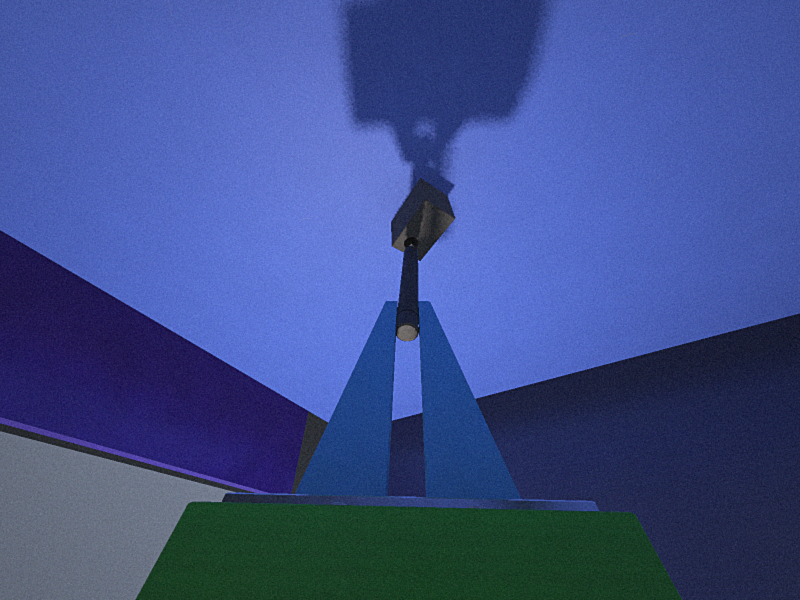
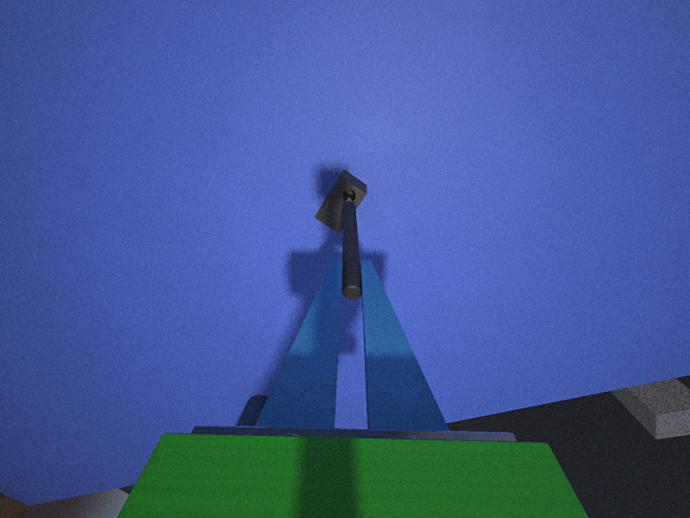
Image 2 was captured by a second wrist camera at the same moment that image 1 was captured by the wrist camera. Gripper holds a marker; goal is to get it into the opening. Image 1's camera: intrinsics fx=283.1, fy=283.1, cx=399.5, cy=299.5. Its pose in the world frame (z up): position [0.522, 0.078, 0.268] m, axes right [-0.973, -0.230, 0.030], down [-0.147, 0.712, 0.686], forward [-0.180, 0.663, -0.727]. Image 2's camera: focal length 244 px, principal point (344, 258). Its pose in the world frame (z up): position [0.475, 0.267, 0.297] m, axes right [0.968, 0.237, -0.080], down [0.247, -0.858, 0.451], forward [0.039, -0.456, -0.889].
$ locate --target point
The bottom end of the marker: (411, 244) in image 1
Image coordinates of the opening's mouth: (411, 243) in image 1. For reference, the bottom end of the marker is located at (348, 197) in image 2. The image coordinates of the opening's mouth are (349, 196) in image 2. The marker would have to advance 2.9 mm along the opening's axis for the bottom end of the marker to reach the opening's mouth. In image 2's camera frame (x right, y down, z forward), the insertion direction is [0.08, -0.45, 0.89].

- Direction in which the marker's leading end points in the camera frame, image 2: [0.00, -0.63, 0.77]
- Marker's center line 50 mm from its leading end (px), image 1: (410, 267)
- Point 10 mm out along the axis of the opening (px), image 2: (348, 198)
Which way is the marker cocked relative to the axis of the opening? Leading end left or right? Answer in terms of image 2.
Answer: Left
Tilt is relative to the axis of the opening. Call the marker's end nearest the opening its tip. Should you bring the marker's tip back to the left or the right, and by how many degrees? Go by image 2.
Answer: The right, 5°
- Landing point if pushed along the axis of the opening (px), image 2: (349, 196)
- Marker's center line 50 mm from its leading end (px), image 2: (349, 223)
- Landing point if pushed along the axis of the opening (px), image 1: (411, 242)
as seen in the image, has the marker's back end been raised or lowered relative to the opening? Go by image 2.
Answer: it's been lowered.
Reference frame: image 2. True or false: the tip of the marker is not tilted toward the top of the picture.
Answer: False
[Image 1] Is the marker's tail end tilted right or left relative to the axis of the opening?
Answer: Left
